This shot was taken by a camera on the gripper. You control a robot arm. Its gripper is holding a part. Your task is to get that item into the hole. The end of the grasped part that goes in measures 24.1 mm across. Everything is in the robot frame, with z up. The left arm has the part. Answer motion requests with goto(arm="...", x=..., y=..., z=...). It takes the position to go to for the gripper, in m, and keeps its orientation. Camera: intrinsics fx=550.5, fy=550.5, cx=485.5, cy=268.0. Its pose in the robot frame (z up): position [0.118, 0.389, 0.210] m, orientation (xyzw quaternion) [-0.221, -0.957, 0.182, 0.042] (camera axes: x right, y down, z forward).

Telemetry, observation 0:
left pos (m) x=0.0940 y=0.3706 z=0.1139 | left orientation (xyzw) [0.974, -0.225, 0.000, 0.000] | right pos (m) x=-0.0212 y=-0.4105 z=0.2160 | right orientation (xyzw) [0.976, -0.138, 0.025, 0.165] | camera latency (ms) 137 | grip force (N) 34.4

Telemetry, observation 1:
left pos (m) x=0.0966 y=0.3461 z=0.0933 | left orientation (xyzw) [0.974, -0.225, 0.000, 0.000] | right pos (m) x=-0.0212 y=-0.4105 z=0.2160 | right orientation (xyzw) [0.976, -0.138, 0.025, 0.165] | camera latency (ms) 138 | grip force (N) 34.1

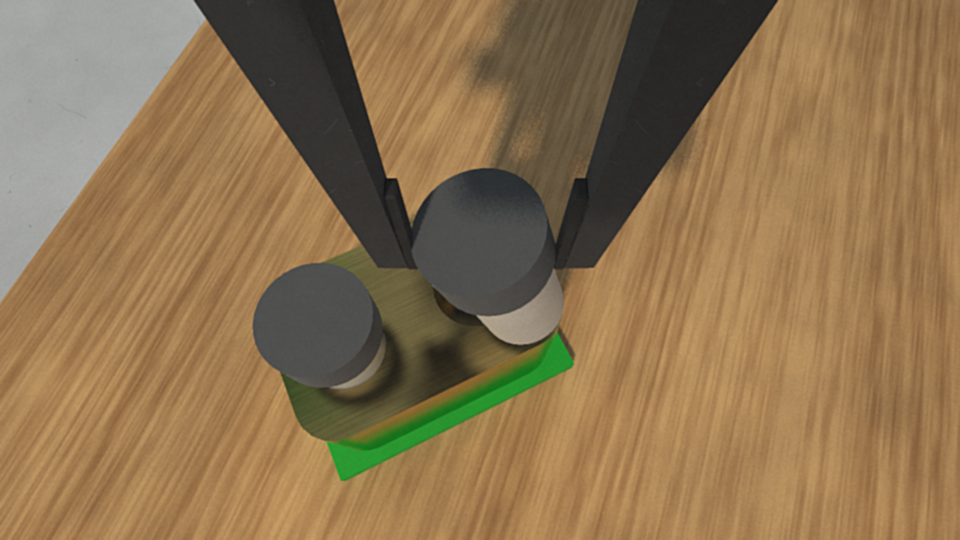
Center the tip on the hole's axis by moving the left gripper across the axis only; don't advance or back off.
goto(arm="left", x=0.1061, y=0.3333, z=0.0933)

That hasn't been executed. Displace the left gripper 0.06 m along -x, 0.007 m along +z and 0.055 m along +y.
goto(arm="left", x=0.0366, y=0.4011, z=0.1003)
